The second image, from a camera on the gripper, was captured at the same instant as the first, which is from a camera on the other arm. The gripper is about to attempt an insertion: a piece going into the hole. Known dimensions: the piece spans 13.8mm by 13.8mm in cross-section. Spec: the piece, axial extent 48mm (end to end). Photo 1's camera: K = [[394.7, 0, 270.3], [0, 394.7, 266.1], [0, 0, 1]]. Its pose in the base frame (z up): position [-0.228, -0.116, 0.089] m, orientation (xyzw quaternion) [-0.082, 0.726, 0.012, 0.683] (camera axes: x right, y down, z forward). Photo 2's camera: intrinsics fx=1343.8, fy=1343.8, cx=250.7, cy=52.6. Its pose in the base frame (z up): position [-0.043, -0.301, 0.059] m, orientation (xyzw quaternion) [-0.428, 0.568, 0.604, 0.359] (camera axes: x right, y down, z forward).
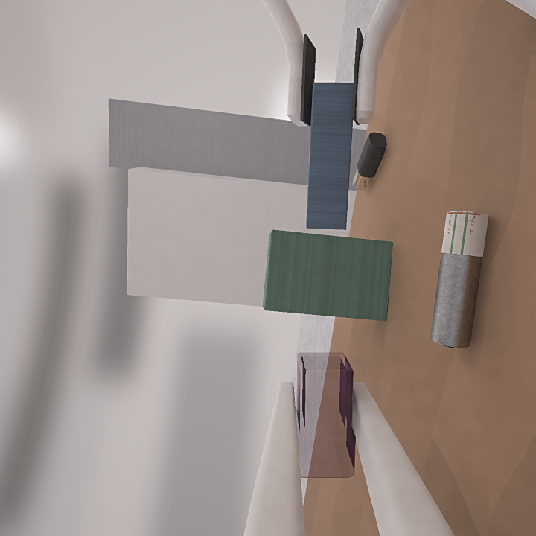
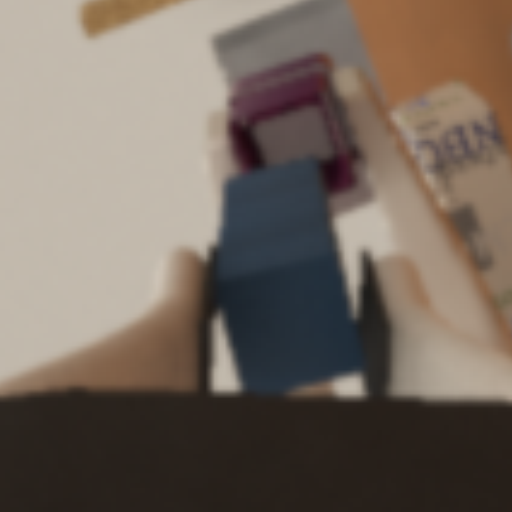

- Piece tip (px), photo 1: [325, 228]
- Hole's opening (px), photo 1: [323, 361]
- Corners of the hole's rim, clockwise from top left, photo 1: [302, 354], [340, 354], [347, 368], [305, 368]
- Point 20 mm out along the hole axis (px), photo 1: [324, 308]
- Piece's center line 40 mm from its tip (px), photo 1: [331, 112]
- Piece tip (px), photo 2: [281, 212]
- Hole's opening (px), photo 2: [292, 155]
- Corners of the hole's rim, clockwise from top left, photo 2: [240, 130], [318, 104], [344, 181], [266, 206]
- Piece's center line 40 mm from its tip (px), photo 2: [288, 303]
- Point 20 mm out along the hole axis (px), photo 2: [291, 181]
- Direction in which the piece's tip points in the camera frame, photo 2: [0.01, -0.14, 0.99]
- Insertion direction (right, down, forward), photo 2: [0.04, -0.14, 0.99]
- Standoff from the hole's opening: 49 mm
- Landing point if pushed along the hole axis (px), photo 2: [287, 141]
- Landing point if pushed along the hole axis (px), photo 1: [322, 358]
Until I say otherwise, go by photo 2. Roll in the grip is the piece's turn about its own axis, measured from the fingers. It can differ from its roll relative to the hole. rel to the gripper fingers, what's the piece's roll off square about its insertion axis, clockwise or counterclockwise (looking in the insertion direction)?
counterclockwise
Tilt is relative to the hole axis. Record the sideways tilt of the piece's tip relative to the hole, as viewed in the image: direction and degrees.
Left, 2°
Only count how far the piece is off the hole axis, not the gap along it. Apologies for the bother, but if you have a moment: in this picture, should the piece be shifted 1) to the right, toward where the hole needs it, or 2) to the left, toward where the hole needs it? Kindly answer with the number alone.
1
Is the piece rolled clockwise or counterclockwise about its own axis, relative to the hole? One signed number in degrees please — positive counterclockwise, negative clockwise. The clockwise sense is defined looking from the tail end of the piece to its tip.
-4
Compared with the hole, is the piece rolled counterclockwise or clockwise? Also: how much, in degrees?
Clockwise, 4°
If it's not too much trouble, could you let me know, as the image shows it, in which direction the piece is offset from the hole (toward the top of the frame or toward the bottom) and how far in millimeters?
Toward the top of the frame, 3 mm
